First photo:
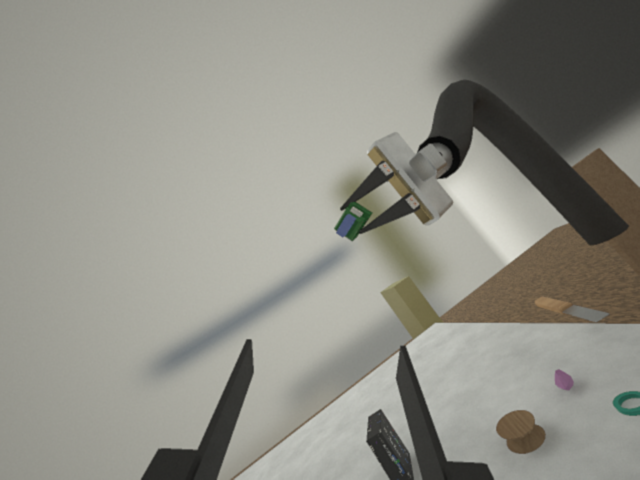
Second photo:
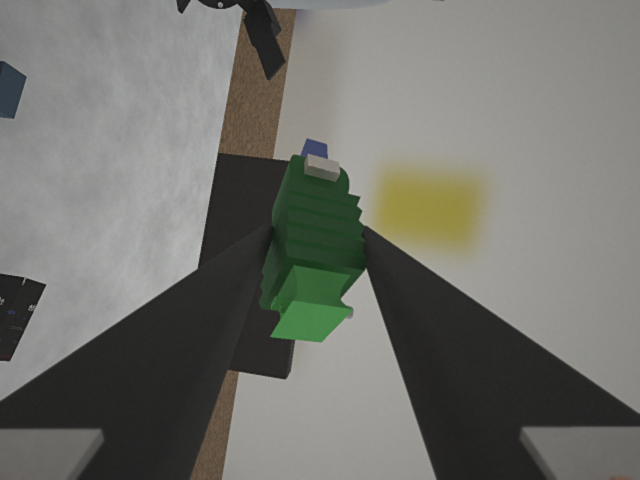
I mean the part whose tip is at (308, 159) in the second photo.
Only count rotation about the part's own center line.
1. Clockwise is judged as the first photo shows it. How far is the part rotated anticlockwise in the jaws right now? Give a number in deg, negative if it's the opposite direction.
18.8
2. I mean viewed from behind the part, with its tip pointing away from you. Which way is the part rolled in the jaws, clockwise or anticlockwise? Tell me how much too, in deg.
Clockwise, 18.8°
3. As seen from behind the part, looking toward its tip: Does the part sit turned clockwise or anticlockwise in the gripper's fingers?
Clockwise
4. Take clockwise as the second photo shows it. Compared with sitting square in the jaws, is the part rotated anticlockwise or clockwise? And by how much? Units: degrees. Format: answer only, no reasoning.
Clockwise, 18.8°
